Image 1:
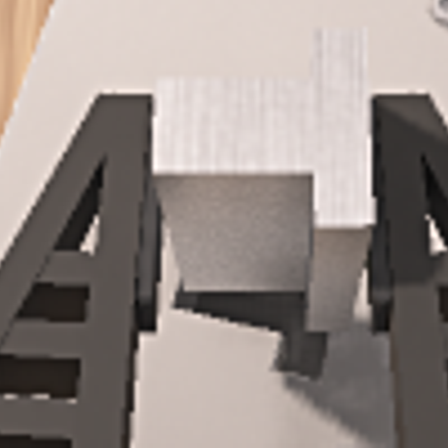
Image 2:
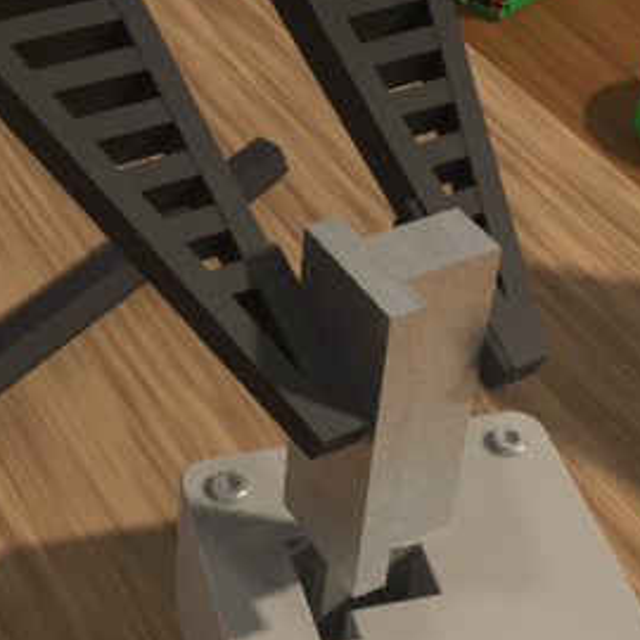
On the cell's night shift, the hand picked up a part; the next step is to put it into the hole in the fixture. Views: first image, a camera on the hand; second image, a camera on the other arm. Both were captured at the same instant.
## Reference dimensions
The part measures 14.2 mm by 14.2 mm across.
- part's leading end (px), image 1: (266, 256)
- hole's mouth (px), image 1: (259, 292)
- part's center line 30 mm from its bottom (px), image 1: (262, 155)
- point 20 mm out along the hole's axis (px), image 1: (257, 230)
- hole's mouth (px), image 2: (366, 578)
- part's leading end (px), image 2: (375, 525)
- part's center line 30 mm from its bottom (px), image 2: (406, 305)
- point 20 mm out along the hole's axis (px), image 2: (388, 456)
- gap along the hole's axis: 10.2 mm
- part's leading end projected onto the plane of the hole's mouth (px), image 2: (364, 585)
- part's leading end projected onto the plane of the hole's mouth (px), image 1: (266, 285)
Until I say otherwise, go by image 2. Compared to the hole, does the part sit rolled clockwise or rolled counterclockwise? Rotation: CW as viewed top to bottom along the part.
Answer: counterclockwise
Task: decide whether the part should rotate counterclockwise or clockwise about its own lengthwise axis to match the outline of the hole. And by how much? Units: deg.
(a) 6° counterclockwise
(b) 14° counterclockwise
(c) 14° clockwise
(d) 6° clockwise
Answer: c
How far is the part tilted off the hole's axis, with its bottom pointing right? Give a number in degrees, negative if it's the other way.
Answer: 2
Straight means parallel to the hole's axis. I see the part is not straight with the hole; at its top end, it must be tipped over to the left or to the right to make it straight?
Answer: It must be tipped to the right.
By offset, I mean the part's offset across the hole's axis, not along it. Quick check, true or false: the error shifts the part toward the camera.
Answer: True
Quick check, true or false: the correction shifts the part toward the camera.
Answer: False
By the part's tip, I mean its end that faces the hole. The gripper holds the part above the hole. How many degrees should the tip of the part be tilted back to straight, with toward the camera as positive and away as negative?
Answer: -2°
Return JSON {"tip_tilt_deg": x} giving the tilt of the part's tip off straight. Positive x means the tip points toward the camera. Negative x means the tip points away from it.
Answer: {"tip_tilt_deg": 2}
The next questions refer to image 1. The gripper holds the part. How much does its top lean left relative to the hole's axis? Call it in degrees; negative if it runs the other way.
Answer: 0
